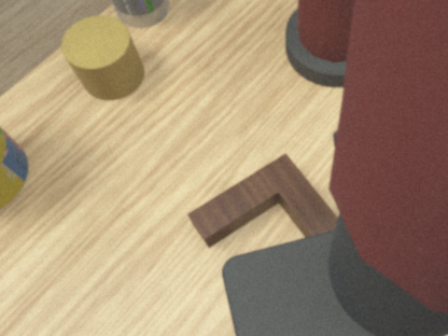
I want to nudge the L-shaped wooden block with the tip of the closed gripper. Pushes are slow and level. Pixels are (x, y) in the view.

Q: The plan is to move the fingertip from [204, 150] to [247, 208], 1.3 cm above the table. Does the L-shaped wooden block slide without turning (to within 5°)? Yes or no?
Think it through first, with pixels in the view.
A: In the view, it goes mostly down.
The center of mass is at [280, 212].
The push's line passes left of the center of mass.
Pushing down, left of the center of mass, turns it counterclockwise.
Answer: No
